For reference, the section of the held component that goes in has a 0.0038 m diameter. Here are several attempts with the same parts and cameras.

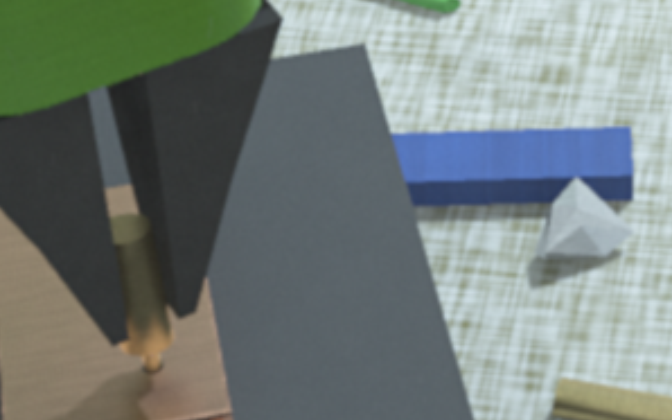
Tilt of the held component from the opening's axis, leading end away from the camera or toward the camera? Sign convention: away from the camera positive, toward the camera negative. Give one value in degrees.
0

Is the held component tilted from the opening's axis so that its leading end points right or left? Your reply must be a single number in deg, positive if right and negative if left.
0

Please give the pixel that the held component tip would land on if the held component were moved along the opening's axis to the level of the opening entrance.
(152, 366)

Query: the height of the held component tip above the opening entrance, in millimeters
0 mm

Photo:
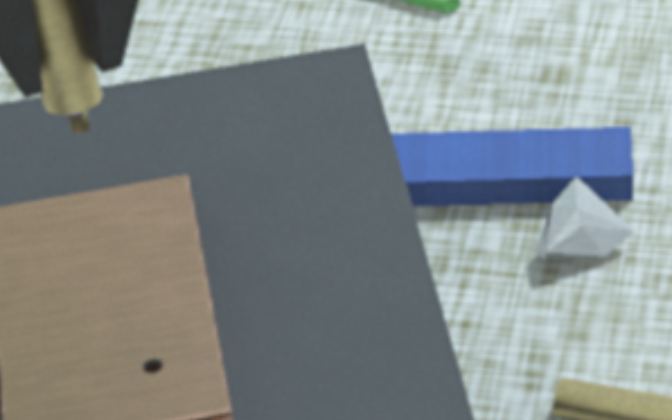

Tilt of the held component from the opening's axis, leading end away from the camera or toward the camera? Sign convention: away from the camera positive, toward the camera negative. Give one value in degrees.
2

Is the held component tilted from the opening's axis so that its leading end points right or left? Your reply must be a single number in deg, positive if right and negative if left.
2

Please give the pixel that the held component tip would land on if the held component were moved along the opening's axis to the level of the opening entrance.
(133, 360)

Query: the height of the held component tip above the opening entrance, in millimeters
67 mm

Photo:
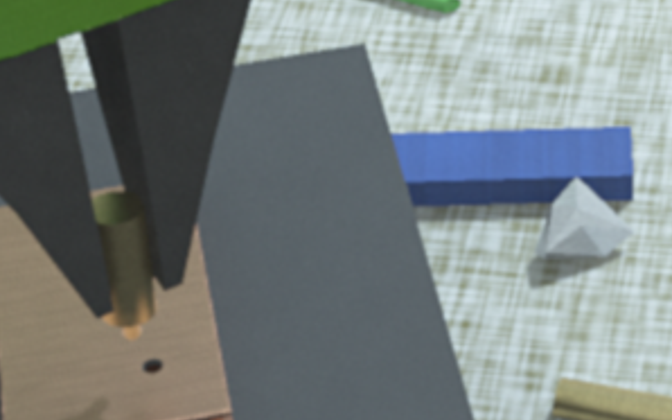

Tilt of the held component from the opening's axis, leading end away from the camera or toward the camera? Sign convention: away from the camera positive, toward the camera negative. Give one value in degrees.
7

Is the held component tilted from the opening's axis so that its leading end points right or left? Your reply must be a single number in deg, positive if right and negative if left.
-3

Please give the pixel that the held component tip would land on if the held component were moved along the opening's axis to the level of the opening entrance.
(140, 371)

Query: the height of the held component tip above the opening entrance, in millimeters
12 mm
